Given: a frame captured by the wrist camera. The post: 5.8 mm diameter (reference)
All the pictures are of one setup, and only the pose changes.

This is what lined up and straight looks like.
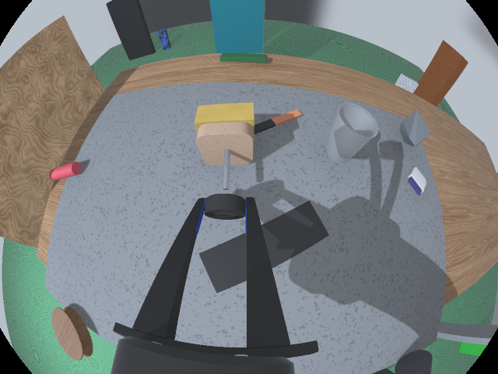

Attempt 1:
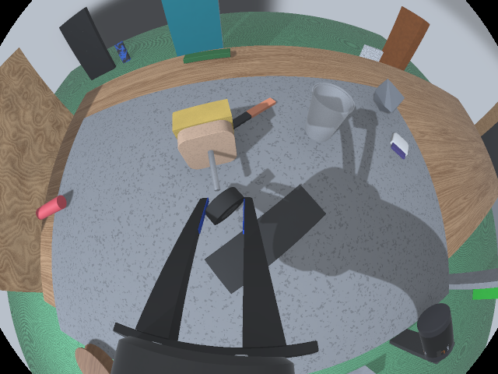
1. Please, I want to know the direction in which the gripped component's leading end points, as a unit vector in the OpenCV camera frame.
[-0.68, -0.71, 0.18]

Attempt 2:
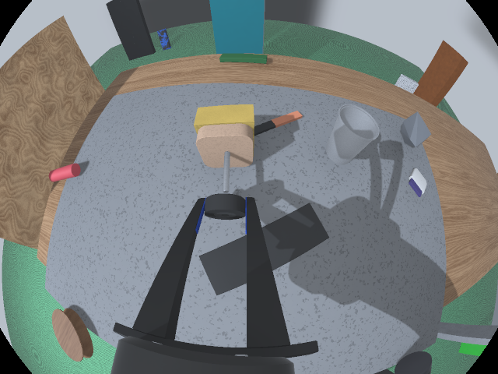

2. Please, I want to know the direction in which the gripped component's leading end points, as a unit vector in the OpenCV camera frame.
[-0.02, -0.92, 0.39]

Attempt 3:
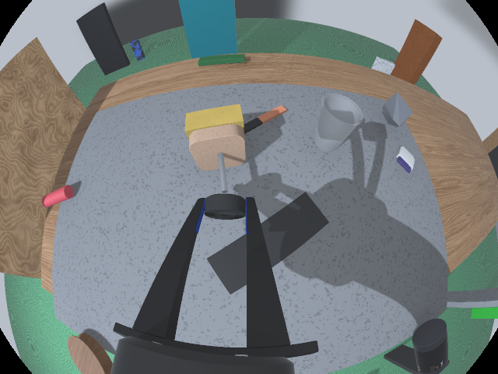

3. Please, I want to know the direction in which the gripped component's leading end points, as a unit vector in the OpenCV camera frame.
[-0.02, -0.92, 0.39]

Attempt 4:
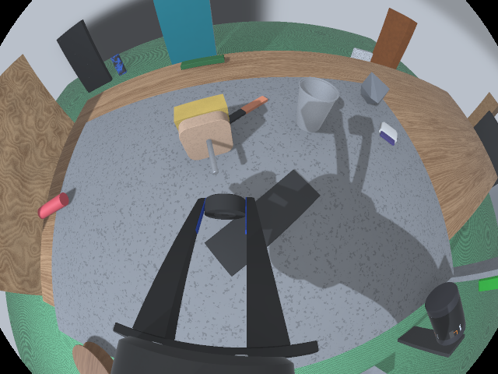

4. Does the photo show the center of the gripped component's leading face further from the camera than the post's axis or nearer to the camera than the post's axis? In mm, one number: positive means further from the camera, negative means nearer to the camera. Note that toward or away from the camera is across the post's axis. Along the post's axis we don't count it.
-1.5

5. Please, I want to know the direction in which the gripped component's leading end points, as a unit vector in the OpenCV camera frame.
[-0.02, -0.92, 0.39]
